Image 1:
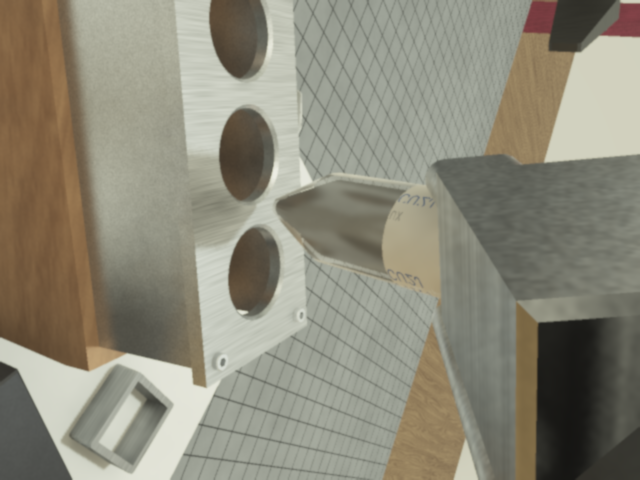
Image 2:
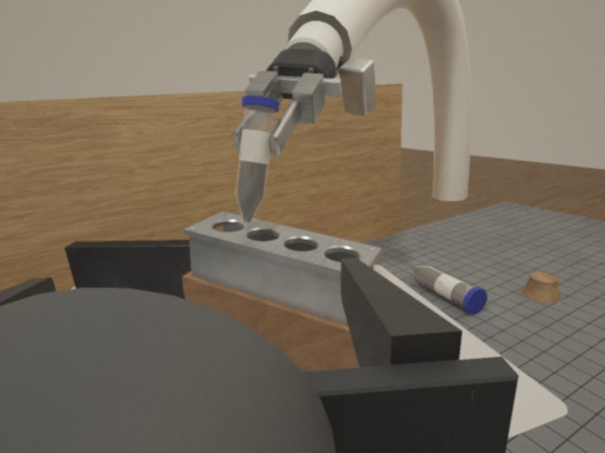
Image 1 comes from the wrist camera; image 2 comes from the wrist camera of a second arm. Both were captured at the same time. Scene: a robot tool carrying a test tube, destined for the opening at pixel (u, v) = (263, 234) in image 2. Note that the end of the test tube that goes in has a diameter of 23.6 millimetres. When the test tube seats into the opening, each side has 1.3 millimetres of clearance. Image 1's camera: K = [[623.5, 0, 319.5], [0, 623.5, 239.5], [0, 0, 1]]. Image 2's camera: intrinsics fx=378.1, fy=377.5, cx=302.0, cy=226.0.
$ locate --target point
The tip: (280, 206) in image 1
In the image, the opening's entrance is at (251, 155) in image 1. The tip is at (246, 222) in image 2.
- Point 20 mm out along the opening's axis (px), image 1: (312, 156)
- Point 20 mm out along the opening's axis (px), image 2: (263, 210)
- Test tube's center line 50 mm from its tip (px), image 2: (254, 159)
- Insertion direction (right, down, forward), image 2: [-0.05, 0.93, 0.37]
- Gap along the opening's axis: 8 mm
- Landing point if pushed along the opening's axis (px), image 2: (246, 231)
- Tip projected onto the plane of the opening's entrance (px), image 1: (257, 205)
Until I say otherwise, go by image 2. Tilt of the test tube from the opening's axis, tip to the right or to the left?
Left
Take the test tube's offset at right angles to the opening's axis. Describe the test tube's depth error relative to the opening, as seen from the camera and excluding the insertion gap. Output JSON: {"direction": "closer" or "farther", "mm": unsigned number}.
{"direction": "farther", "mm": 6}
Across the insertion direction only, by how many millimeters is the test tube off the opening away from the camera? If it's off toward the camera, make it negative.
+6 mm
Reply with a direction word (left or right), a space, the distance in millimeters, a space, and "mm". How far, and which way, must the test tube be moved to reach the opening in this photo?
right 13 mm
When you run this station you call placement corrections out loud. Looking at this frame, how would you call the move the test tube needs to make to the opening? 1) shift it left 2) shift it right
2
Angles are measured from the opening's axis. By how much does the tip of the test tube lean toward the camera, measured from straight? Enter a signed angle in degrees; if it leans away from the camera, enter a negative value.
15.5°
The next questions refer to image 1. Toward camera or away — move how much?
4 mm toward the camera.
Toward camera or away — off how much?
4 mm away from the camera.
